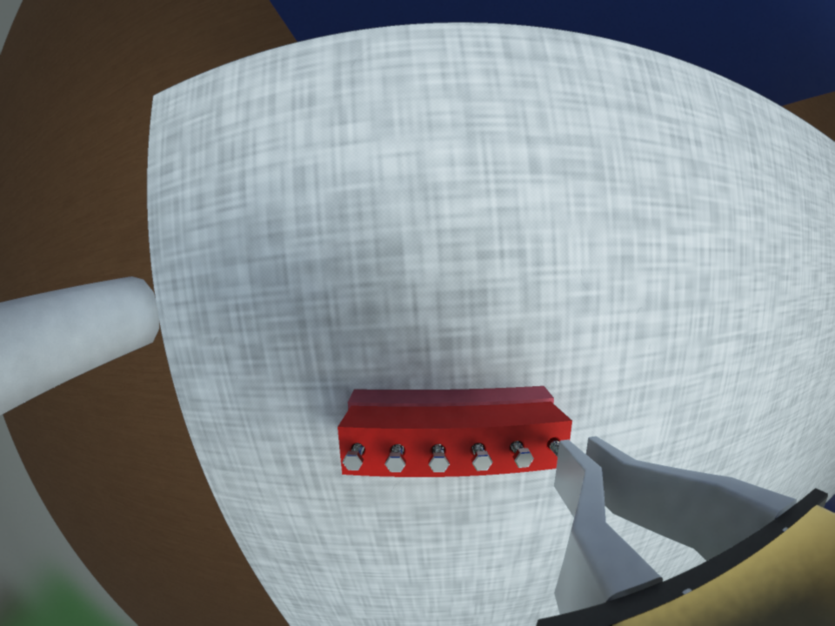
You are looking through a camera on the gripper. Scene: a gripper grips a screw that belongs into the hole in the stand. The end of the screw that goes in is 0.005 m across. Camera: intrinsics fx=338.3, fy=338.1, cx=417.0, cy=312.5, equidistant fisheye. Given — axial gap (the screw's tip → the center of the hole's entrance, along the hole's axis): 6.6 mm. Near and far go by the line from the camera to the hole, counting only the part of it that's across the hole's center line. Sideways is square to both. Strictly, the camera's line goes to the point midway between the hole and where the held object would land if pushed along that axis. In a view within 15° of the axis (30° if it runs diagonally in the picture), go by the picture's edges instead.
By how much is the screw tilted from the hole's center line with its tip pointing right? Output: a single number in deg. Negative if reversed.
-1
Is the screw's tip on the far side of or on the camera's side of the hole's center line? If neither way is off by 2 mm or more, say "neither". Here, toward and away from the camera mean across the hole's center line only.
camera's side
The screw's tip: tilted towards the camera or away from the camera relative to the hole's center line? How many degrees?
Hard to tell from this view: probably between 8° towards and 25° away. A closer look or another angle would help.
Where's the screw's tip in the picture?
(554, 445)
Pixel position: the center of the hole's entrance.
(553, 443)
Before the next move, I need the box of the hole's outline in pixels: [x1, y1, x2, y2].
[547, 437, 559, 449]
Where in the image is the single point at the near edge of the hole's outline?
(550, 439)
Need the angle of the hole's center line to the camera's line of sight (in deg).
34°
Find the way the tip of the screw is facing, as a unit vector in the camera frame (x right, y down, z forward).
[0.02, -0.03, 1.00]
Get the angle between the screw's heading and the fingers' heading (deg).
2°
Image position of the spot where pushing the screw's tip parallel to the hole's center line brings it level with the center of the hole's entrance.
(549, 439)
